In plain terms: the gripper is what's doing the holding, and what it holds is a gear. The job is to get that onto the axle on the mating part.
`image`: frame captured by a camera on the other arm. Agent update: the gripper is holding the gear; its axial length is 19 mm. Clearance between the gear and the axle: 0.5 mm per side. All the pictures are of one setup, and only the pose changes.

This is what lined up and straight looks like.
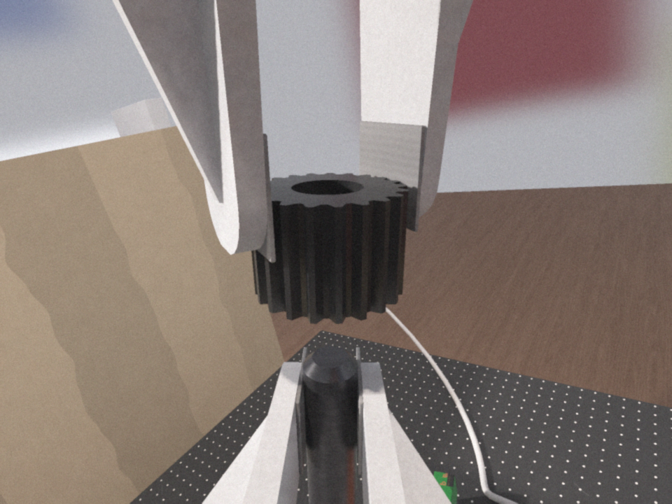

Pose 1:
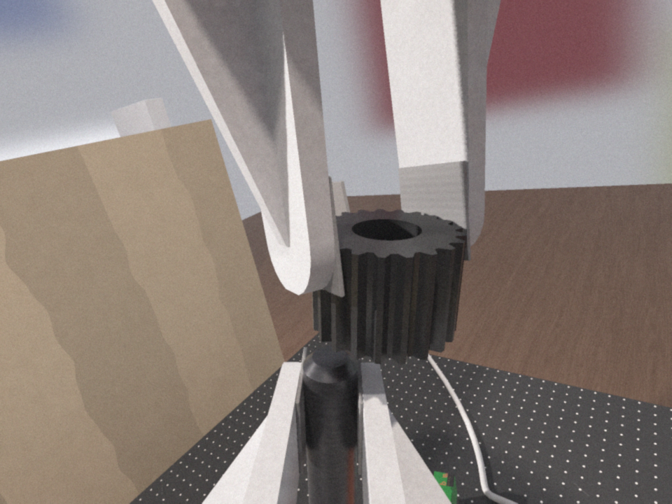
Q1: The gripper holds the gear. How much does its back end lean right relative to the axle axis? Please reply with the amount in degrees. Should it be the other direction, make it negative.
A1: 0
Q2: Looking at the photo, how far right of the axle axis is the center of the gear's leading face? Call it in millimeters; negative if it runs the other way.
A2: 10.3
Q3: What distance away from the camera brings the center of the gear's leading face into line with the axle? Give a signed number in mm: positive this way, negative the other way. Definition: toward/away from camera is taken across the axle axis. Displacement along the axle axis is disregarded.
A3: -0.6
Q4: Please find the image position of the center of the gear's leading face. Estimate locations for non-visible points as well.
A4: (382, 320)
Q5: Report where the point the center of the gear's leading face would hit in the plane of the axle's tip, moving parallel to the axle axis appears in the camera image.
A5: (381, 356)

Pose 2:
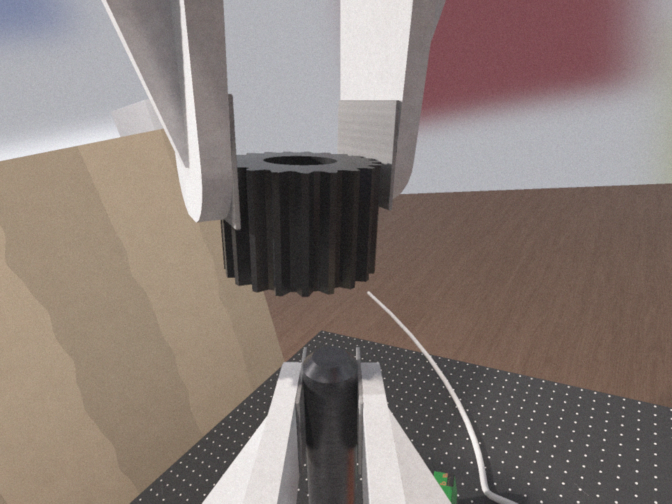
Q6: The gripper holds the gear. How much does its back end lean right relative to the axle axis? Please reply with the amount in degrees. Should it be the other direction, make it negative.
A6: 2
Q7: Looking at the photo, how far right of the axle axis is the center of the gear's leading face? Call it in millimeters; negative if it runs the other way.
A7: -5.1
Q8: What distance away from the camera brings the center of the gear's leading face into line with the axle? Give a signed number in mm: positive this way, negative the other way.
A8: -0.5
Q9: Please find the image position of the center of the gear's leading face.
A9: (301, 263)
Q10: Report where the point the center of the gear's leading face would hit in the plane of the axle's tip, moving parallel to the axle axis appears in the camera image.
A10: (305, 356)

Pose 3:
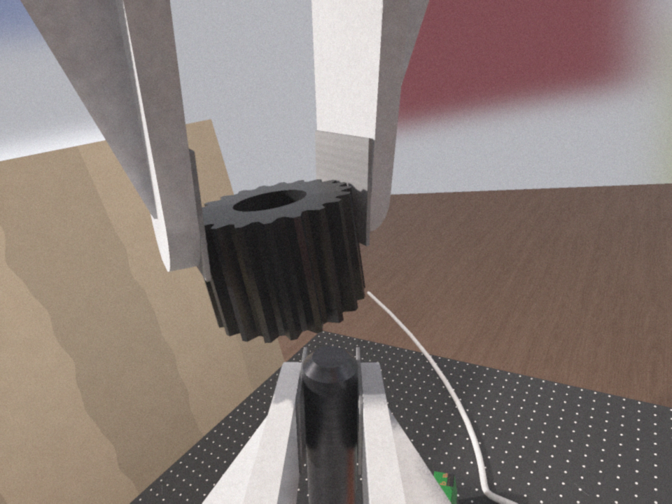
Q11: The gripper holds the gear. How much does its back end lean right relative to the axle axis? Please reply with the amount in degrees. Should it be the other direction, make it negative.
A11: -8
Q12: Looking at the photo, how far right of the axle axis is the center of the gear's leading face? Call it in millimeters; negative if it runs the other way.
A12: -7.0
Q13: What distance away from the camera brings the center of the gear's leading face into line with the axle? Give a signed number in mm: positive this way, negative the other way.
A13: 1.8
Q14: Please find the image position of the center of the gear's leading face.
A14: (291, 298)
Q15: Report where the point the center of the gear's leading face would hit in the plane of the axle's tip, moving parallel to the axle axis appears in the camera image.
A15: (295, 364)

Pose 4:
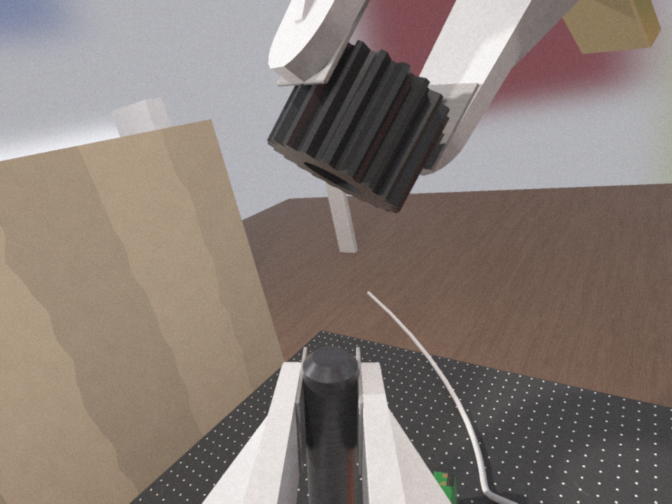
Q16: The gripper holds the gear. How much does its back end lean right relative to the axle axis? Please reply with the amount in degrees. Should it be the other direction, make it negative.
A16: 29
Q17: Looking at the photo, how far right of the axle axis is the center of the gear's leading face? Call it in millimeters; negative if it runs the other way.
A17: 1.0
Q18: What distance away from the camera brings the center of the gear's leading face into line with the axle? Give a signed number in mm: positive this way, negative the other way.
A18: -6.1
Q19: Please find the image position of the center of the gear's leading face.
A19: (333, 178)
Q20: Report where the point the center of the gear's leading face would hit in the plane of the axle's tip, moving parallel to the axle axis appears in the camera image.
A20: (335, 339)

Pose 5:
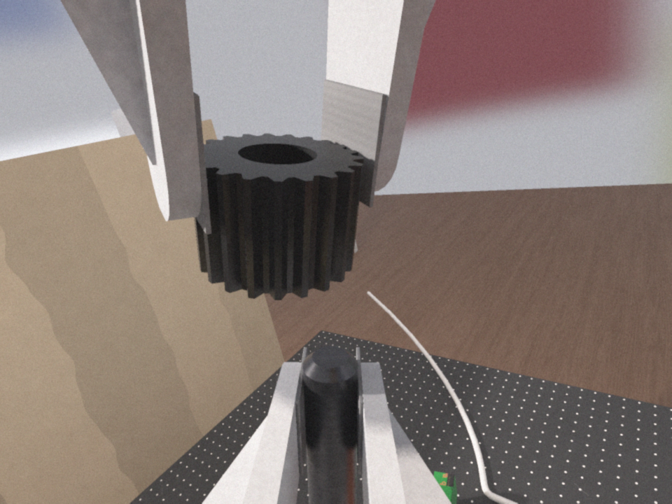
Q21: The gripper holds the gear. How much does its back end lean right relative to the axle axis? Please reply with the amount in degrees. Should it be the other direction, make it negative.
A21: 4
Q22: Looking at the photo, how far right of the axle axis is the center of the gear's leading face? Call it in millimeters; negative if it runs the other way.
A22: -9.2
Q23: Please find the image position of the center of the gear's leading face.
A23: (278, 256)
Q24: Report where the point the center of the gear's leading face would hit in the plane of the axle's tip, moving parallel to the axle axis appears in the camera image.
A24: (284, 358)

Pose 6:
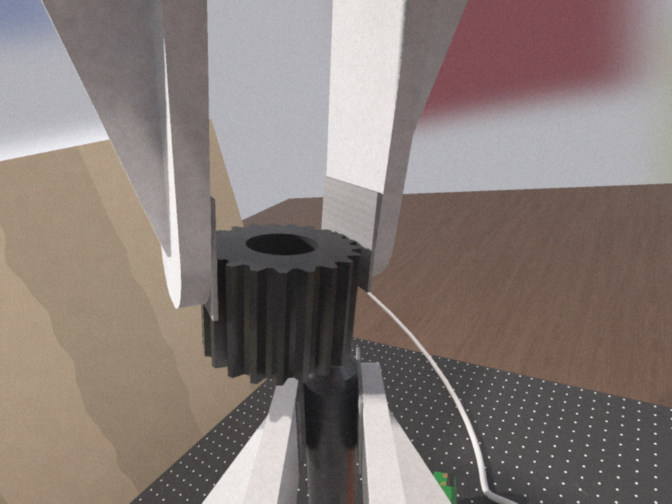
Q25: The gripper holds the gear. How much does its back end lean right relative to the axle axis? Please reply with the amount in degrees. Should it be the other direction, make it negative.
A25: 5
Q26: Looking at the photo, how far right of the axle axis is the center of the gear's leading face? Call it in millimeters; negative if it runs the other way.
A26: -9.7
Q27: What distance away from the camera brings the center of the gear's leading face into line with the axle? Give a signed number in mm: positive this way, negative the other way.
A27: 3.0
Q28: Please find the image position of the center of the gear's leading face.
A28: (279, 339)
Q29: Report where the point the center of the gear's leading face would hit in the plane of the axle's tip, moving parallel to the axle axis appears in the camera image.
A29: (281, 369)

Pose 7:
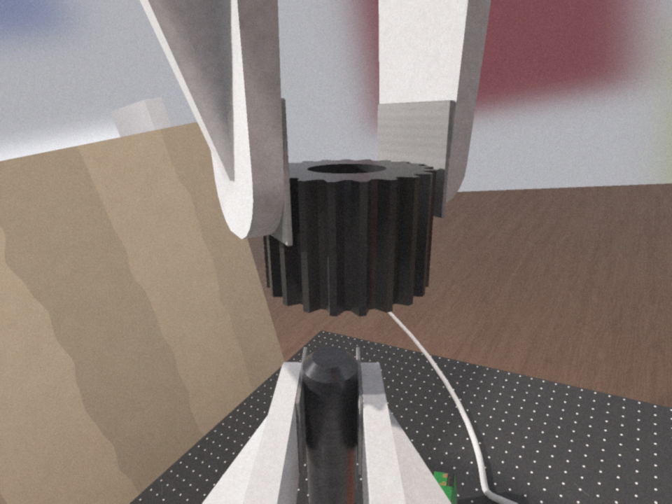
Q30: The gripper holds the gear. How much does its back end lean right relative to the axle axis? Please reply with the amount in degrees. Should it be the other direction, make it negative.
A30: 0
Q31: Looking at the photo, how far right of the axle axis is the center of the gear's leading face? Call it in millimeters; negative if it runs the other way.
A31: 3.3
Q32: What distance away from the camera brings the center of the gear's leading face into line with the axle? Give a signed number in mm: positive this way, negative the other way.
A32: 5.3
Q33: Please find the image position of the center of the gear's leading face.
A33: (347, 278)
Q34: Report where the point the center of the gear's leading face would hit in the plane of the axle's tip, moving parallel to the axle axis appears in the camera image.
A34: (346, 373)
